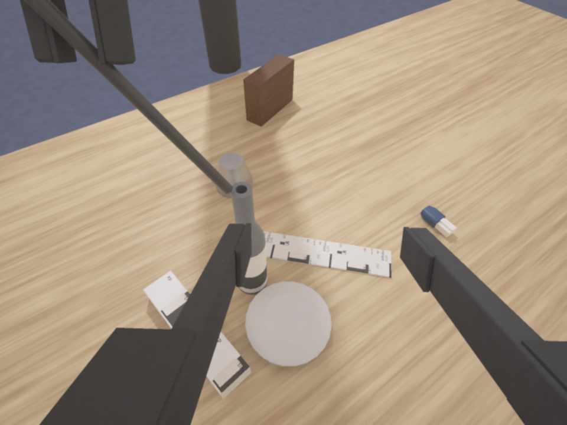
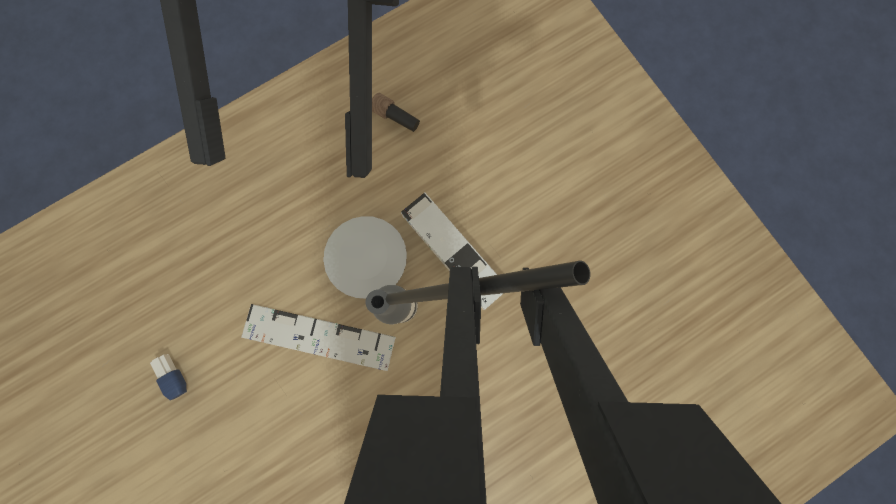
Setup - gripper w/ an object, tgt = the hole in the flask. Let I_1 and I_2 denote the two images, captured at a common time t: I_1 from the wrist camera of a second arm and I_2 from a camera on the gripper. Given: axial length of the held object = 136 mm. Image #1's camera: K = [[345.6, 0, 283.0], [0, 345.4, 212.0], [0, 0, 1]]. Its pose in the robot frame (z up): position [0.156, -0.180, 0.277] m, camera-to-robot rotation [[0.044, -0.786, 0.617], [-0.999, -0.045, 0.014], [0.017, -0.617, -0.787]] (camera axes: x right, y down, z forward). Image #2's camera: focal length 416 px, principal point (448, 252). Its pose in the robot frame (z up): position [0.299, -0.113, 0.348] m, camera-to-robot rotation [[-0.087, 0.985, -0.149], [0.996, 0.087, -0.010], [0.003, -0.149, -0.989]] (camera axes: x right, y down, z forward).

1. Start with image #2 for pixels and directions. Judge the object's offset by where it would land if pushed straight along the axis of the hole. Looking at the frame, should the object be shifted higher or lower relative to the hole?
Lower
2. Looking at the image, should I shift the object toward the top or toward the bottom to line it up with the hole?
Shift it toward the bottom of the image.
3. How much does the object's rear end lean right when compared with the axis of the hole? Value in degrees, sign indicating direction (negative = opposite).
28
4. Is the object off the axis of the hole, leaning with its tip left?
yes
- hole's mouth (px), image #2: (377, 301)
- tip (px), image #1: (228, 189)
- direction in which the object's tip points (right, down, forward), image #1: [0.46, 0.52, 0.72]
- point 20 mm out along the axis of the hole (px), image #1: (238, 165)
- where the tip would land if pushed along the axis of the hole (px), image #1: (228, 191)
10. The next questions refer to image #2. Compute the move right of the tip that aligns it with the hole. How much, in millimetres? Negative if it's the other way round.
-7.6
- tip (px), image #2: (391, 299)
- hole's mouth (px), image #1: (241, 189)
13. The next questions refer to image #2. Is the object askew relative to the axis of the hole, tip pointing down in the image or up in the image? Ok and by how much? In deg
1° down
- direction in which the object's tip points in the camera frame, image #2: [-0.48, 0.15, 0.87]
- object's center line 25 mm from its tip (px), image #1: (202, 163)
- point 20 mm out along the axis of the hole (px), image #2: (371, 300)
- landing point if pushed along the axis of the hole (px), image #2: (391, 299)
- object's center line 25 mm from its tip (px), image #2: (409, 296)
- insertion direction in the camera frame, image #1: [-0.02, 0.62, 0.79]
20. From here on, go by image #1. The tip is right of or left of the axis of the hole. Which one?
left
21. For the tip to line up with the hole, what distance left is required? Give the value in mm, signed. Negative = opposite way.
-7.7
